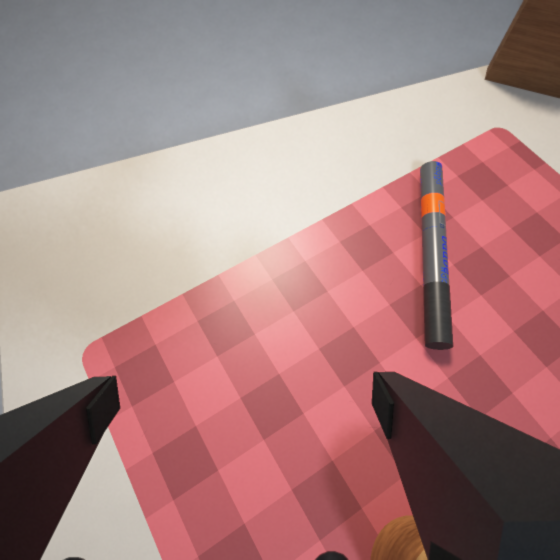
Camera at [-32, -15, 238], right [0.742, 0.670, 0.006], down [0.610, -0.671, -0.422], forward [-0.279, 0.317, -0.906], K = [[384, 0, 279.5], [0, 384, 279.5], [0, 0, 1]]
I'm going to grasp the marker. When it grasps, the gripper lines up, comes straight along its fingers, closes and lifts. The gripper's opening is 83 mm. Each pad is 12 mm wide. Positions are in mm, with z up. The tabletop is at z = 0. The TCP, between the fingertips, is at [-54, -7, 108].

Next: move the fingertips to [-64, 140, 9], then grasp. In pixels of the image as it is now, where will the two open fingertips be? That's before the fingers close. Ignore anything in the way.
[334, 242] and [453, 241]

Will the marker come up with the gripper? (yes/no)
yes
